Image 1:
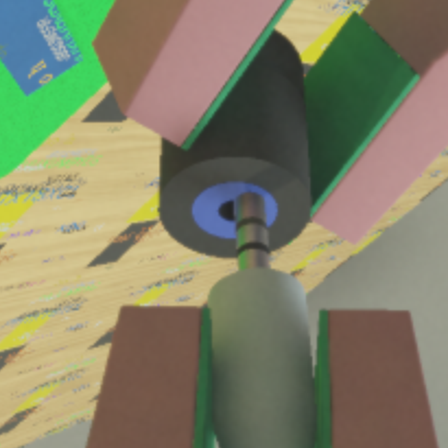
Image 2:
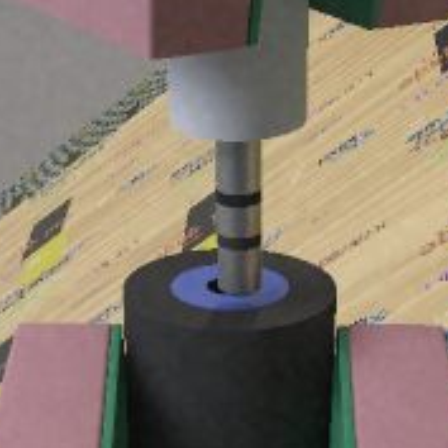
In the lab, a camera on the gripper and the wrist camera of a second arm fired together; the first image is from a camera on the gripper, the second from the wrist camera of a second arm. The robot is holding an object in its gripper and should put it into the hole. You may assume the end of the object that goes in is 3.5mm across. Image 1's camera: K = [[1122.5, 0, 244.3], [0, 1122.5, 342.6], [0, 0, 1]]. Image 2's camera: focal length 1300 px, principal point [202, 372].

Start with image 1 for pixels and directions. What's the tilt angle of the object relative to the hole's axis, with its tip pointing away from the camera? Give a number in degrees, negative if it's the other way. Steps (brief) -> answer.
If it were straight, the object would be seen about 48° from end-on
It's seen about 47° from end-on
Its rear end leans 48 - 47 = 1° towards the camera, so its tip points away from the camera
Answer: 1

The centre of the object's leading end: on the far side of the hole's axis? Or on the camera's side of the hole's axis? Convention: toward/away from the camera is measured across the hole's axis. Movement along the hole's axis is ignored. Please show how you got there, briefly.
Image 1: tip at [249, 199], hole at [234, 210]
Image 2: tip at [240, 290], hole at [229, 286]
Let g be the gap along the axis, d the offset away from image 1's camera, and s the offset to the right in image 1
s ≈ 1.6 mm
In image 1 it looks -1.3 mm out along the axis: 0.75 g + 0.66 d - 0.01 s = -1.3
In image 2 it looks 0.8 mm across the axis (right is positive): -0.65 d - 0.76 s = 0.8
Solving: g = 1.0 mm, d = -3.1 mm
Answer: camera's side

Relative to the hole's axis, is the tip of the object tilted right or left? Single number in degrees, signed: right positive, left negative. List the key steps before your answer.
Tip at [249, 199]
30 mm back along its center line: [266, 431]
If it were straight, that would be at [253, 433]
The difference has a component of 12.9 px right
At about 10.41 px/mm, that's 12.9 / 10.41 = 1.2 mm
Its rear end leans asin(1.2 / 30) = 2° that way, so its tip points left
Answer: -2
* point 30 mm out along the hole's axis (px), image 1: [236, 440]
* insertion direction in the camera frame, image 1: [-0.01, -0.83, 0.56]
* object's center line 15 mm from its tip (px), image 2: [237, 106]
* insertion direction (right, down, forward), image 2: [0.00, 0.90, 0.44]
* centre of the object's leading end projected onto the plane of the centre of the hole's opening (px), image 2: [239, 303]
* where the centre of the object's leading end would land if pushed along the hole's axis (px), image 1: [249, 191]

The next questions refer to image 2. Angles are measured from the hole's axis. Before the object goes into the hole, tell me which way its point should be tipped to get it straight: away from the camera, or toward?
Toward

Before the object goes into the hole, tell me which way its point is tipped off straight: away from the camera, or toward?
Away
